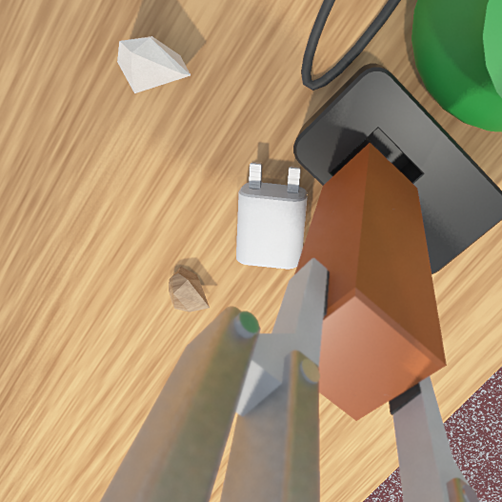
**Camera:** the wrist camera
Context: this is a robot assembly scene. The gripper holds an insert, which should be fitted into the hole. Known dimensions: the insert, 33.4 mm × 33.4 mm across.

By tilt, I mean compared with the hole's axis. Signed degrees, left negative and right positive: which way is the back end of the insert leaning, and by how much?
-6°

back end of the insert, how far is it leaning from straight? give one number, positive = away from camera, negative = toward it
+5°

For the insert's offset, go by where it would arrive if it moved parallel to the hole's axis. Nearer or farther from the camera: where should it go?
nearer

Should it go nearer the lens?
Yes
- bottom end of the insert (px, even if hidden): (369, 186)
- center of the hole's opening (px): (376, 173)
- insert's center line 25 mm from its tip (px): (367, 210)
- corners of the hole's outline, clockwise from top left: (330, 173), (378, 128), (423, 173), (375, 216)
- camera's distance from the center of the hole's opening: 21.7 cm
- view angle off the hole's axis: 19 degrees
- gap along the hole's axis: 8.2 mm
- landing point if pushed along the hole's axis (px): (368, 180)
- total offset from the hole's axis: 5.7 mm
